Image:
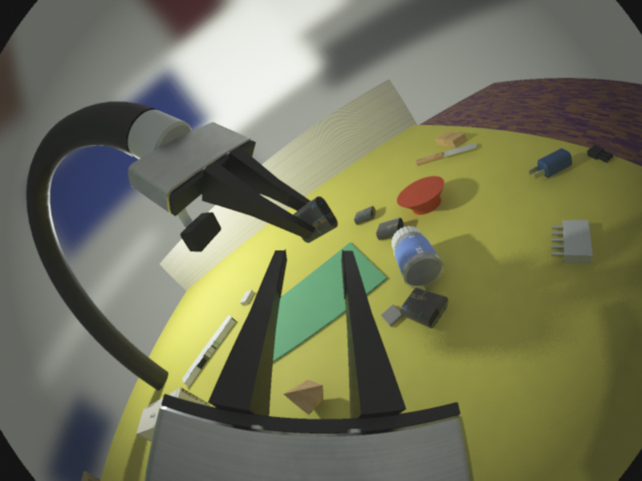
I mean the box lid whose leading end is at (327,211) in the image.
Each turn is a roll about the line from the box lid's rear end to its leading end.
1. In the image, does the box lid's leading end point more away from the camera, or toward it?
toward

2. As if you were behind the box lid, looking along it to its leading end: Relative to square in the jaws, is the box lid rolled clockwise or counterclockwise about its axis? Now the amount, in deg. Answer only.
counterclockwise, 20°

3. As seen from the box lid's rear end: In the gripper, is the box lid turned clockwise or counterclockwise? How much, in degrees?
counterclockwise, 20°

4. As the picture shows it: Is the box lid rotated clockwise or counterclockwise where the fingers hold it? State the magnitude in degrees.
clockwise, 20°
